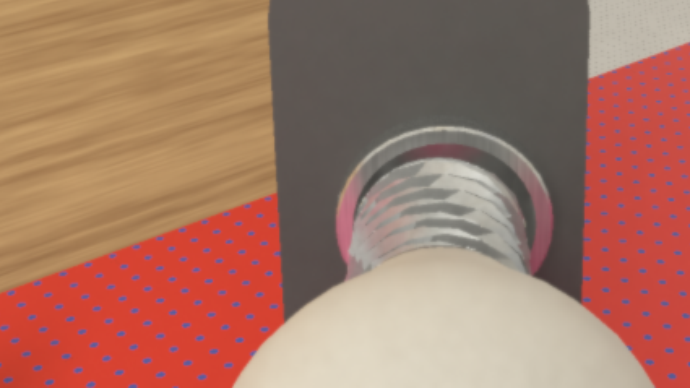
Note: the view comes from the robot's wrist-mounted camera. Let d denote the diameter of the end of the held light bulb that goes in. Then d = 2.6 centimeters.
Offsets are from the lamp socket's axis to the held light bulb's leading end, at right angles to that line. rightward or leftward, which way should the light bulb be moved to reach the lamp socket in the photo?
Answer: rightward
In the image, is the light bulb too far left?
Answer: Yes
